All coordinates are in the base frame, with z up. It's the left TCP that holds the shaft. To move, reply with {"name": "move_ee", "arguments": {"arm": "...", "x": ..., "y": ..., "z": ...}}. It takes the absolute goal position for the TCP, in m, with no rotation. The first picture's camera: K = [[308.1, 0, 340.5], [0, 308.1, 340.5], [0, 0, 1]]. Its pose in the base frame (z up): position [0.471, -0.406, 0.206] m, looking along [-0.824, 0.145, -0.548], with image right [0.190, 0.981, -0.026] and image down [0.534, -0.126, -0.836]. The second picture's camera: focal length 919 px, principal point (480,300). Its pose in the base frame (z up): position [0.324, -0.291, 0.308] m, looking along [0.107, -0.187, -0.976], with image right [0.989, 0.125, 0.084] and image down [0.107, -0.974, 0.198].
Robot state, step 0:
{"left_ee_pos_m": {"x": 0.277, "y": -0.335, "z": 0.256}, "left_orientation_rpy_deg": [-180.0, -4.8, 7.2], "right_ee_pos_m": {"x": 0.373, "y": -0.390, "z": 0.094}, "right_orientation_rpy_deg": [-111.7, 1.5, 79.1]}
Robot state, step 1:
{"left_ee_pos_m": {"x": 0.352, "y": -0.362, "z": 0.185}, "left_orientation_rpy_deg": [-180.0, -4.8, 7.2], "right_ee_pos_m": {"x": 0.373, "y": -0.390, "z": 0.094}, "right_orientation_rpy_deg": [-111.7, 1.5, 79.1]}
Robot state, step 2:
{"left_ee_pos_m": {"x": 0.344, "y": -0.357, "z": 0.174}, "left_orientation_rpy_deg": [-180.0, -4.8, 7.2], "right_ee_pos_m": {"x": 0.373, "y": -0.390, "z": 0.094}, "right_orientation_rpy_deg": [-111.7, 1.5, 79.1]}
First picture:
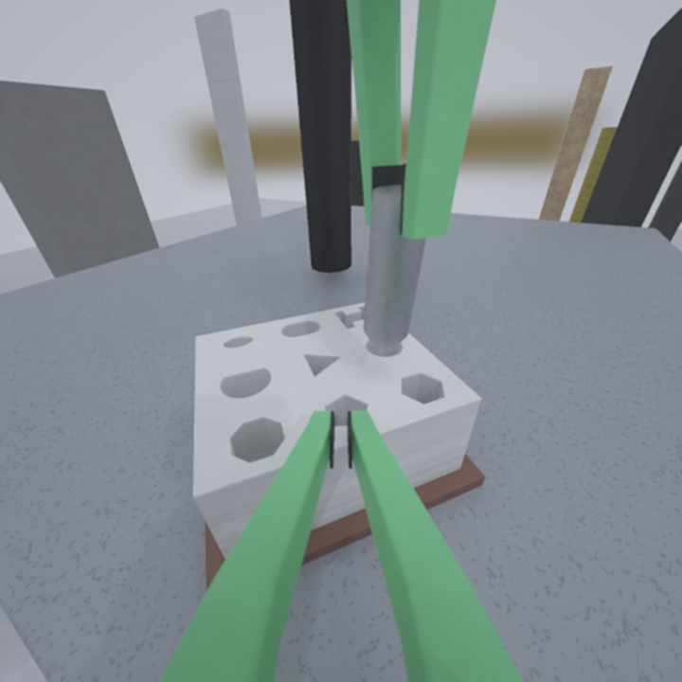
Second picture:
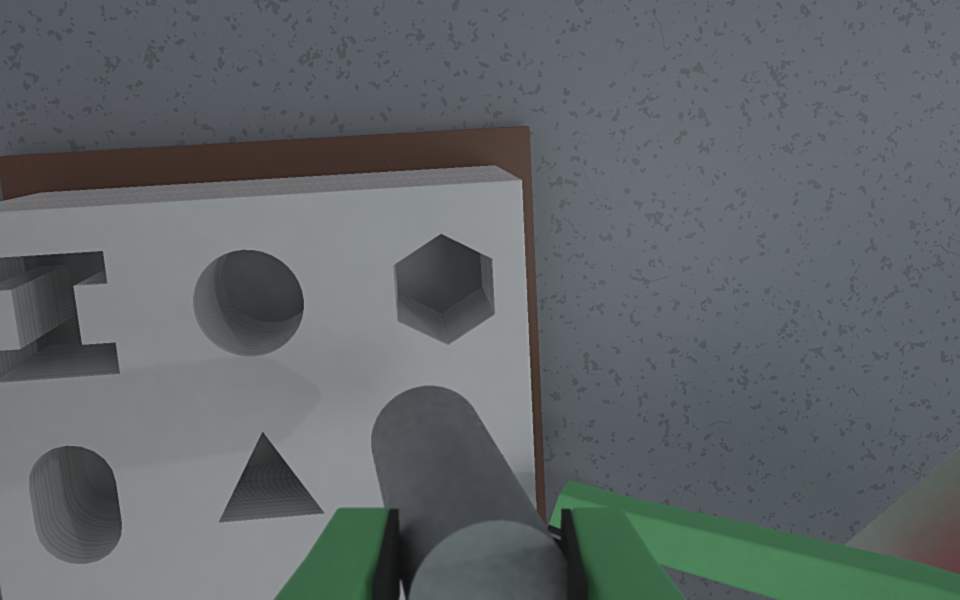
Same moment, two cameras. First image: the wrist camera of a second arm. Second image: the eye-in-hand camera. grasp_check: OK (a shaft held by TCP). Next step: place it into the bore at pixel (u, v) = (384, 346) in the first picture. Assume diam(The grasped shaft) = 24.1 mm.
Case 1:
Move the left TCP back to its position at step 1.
{"name": "move_ee", "arguments": {"arm": "left", "x": 0.352, "y": -0.362, "z": 0.185}}
